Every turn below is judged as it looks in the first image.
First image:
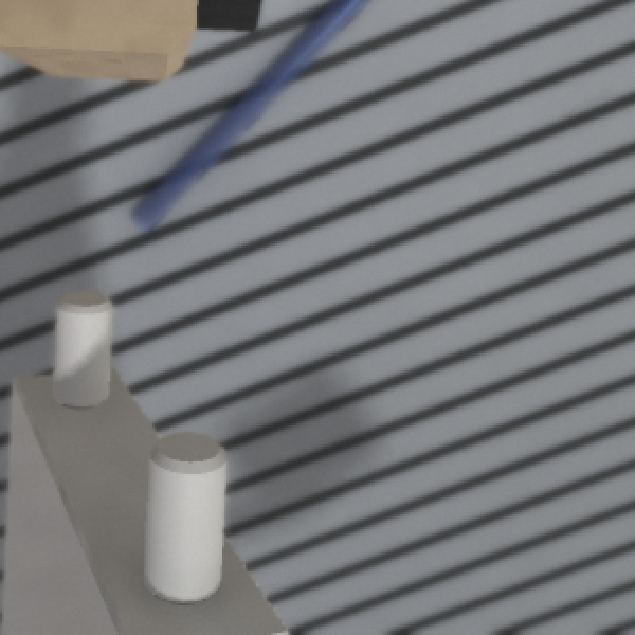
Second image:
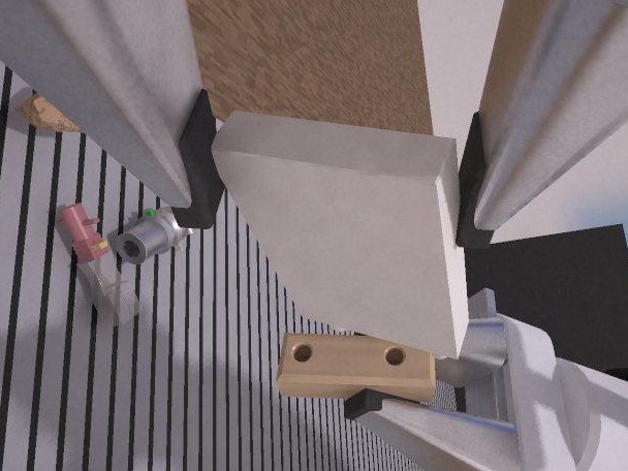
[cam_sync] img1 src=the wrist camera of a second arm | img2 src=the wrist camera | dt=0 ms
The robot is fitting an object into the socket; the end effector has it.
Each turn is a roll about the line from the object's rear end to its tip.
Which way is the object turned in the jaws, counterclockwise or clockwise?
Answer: Counterclockwise
